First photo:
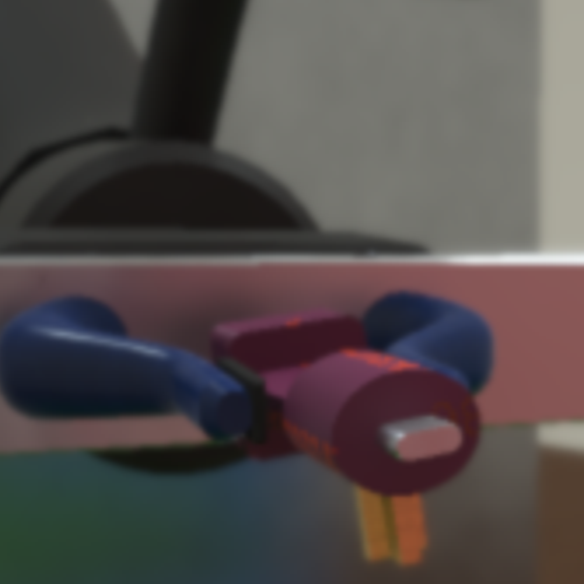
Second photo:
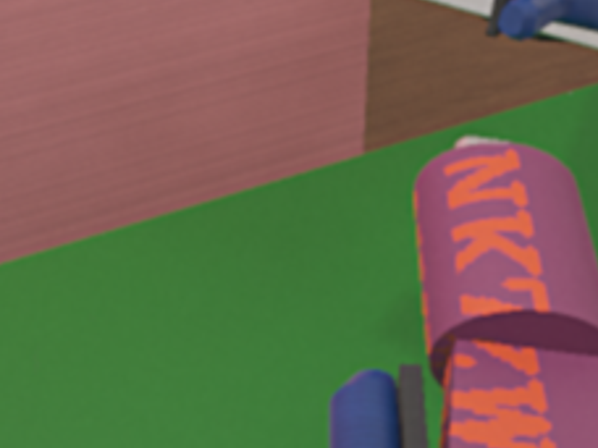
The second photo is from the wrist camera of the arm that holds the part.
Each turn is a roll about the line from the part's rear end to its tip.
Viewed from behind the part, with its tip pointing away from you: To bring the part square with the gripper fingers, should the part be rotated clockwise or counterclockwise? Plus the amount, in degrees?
8° counterclockwise
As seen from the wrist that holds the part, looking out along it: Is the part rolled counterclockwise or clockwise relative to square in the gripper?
clockwise
